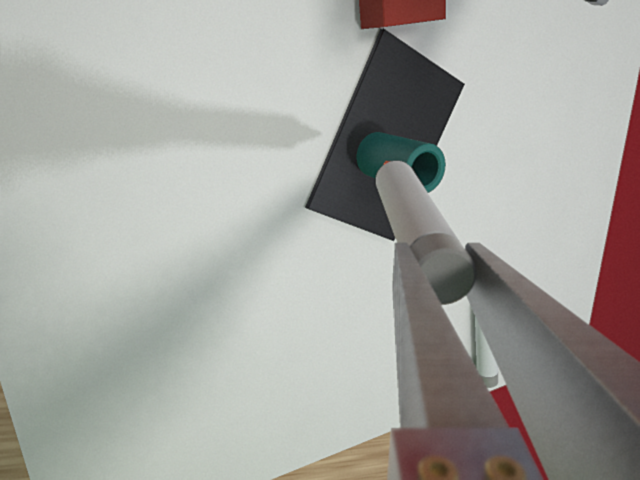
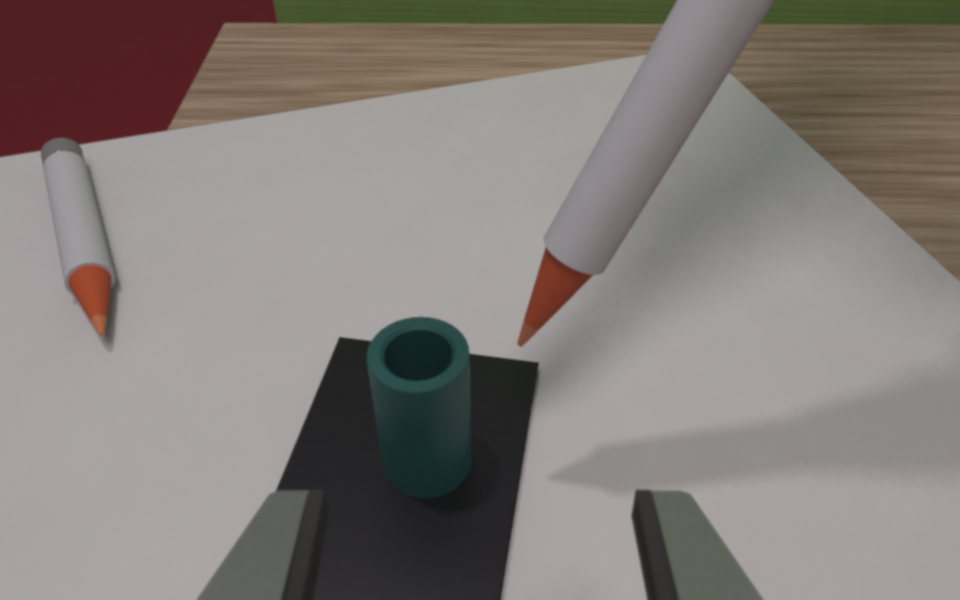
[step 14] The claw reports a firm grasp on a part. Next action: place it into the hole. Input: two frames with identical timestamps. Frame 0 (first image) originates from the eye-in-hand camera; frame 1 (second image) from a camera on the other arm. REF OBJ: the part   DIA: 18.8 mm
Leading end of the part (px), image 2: (519, 344)
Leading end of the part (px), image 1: (386, 162)
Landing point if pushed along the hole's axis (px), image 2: (519, 348)
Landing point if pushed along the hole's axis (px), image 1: (384, 162)
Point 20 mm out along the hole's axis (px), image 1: (449, 176)
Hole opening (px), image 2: (418, 352)
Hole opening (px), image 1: (425, 169)
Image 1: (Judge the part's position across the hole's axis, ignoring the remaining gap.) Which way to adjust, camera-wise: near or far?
Far.
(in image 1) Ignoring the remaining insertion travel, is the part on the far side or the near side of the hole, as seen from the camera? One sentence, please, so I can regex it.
It is on the near side.
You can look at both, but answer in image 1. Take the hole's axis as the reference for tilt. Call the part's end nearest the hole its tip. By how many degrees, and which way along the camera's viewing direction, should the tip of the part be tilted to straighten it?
25° toward the camera
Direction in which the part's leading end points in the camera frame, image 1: [0.00, -0.39, 0.92]
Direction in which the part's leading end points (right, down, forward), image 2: [-0.41, 0.76, 0.49]
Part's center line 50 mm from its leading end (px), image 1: (400, 190)
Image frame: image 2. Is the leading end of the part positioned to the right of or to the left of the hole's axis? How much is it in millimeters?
Right, 30 mm
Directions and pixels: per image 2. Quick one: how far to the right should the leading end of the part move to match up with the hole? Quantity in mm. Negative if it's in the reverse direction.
-30
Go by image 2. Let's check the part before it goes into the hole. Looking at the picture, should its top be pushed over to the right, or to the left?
Left
